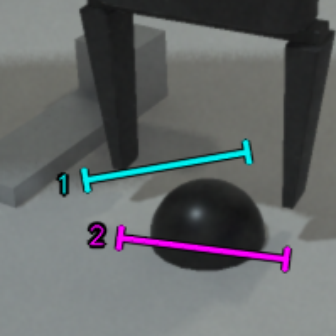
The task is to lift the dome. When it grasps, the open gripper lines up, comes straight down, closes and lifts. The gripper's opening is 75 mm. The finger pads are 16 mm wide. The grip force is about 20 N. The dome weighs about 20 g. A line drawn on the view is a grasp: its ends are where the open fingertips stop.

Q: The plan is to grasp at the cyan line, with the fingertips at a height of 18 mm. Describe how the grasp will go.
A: The fingers miss it, and close on air.
